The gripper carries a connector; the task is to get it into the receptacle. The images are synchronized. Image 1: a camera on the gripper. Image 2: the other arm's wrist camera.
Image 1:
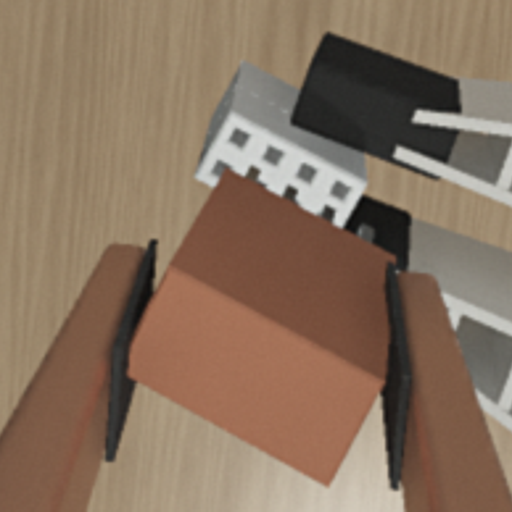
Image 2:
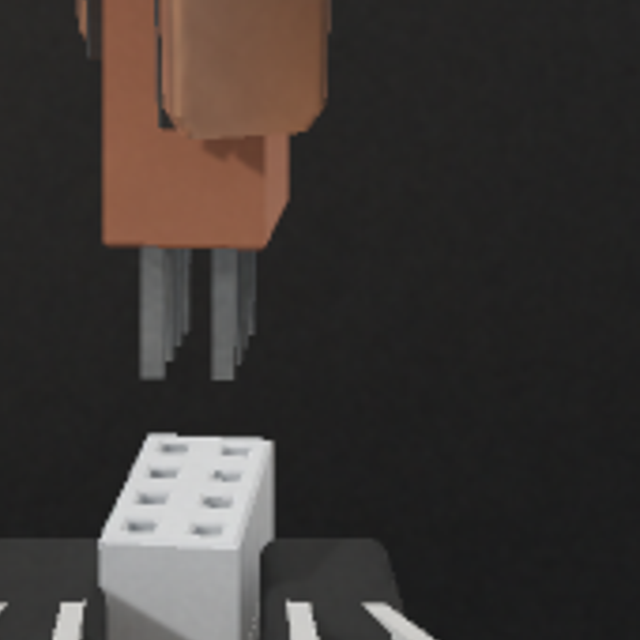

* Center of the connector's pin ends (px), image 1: (300, 219)
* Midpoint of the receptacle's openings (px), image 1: (280, 180)
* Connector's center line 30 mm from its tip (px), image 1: (260, 340)
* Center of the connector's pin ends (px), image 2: (201, 353)
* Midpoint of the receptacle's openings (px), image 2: (190, 485)
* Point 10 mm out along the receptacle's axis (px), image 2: (187, 366)
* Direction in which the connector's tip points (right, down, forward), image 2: [0.00, 0.96, 0.30]
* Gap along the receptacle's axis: 0.0120 m
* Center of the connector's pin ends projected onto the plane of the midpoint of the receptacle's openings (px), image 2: (203, 498)
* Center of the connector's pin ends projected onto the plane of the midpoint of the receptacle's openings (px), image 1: (301, 180)
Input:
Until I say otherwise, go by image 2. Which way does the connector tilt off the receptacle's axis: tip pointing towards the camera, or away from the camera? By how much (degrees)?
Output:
Towards, 7°
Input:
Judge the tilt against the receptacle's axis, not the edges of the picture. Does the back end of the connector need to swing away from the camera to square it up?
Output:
No
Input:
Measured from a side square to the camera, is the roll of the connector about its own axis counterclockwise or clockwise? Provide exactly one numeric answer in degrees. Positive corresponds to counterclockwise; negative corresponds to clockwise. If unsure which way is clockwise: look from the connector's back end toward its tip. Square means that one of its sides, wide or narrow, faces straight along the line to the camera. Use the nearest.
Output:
-6
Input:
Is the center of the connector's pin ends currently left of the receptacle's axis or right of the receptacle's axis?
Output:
Right
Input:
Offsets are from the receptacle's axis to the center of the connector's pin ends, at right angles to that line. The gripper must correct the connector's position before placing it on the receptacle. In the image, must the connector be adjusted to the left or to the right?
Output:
To the left
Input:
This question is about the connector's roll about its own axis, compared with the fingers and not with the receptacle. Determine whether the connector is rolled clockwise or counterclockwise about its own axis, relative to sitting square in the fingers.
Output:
Clockwise
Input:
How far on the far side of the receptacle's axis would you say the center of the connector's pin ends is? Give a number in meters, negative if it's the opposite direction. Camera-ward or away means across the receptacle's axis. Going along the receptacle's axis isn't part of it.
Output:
-0.0026
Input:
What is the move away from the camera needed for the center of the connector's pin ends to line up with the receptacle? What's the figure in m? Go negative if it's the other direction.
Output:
0.0026
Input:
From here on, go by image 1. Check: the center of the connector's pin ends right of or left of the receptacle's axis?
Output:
Right
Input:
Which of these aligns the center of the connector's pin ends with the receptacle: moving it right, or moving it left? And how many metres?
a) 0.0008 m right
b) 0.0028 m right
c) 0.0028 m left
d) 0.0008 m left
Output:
c
